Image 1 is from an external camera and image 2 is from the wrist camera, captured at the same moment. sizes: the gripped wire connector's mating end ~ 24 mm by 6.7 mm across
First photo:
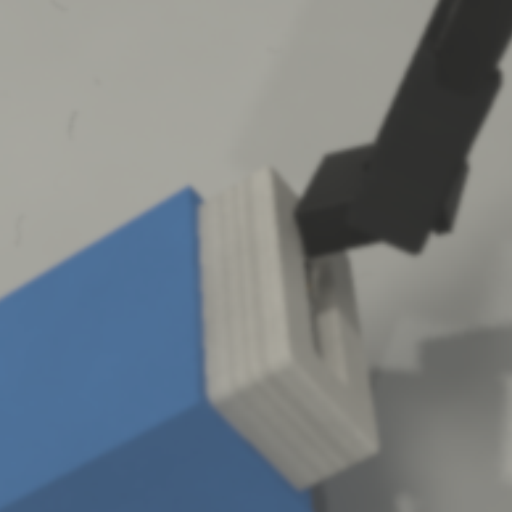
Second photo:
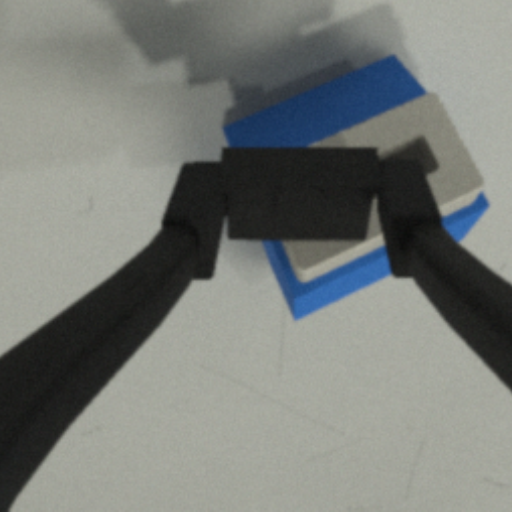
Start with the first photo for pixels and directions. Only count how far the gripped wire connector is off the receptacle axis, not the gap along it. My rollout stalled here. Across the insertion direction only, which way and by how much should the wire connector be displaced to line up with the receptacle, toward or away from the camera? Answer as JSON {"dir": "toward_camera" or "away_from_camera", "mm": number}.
{"dir": "toward_camera", "mm": 11}

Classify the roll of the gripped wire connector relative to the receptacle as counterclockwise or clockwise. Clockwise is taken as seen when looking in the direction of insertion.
clockwise

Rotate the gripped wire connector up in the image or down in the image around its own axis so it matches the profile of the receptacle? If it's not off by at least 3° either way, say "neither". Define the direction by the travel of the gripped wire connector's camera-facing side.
down

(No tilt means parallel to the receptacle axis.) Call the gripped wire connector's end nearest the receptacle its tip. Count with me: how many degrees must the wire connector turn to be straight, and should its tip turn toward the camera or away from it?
2 degrees, away from the camera.

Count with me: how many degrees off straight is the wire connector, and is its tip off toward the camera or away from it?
2 degrees, toward the camera.

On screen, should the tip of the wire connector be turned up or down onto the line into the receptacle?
down

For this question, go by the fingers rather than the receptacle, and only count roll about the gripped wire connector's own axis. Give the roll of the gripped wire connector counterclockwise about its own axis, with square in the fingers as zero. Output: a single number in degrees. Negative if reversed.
0

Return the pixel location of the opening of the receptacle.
(322, 301)

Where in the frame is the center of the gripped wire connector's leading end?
(315, 204)

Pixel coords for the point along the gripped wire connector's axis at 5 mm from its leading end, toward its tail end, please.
(352, 196)

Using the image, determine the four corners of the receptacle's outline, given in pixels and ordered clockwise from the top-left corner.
(298, 220), (329, 256), (348, 389), (314, 352)

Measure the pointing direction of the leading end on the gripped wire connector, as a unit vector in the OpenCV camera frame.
[-0.91, 0.20, 0.35]

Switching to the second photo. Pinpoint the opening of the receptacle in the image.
(371, 177)

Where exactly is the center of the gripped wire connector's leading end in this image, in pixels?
(296, 222)

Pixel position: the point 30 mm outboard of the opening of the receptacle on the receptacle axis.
(385, 126)

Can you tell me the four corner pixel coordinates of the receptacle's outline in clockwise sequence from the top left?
(300, 186), (422, 131), (441, 168), (317, 225)

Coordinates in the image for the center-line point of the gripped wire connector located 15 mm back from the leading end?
(299, 177)

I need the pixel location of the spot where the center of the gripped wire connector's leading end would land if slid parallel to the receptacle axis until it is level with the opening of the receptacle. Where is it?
(296, 225)

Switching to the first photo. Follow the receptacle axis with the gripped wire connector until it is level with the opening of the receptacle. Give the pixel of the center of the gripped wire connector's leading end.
(303, 211)
